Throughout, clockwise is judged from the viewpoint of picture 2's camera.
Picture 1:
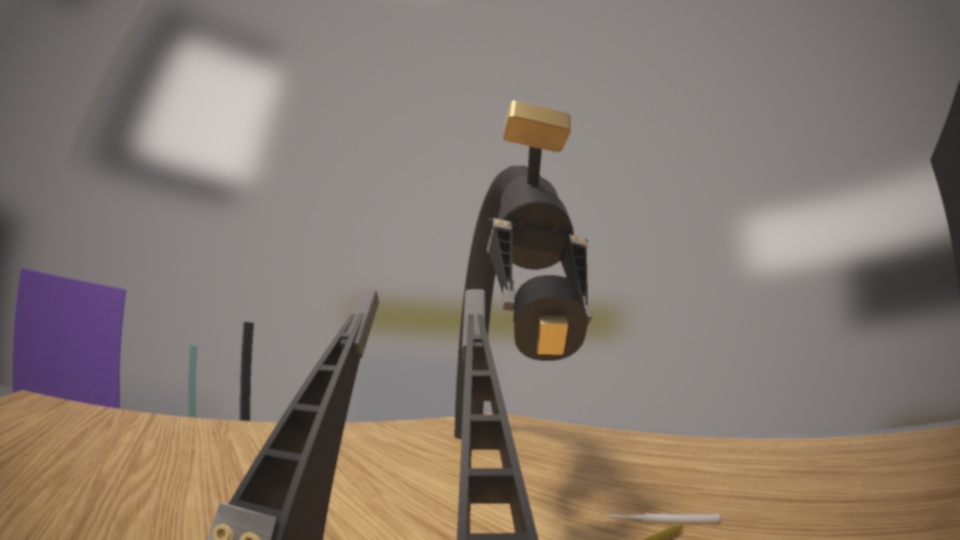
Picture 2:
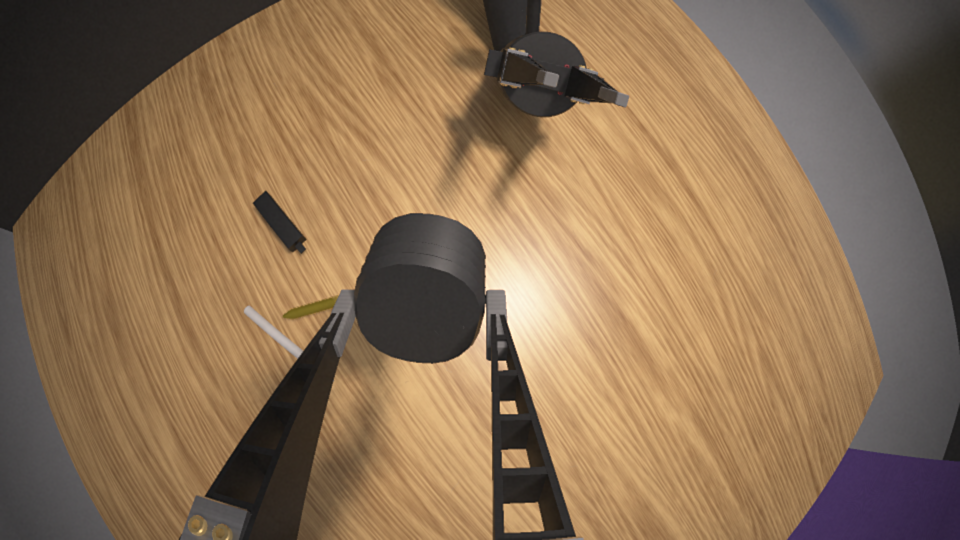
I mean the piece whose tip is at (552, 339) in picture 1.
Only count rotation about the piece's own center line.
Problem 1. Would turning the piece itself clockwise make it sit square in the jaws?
No
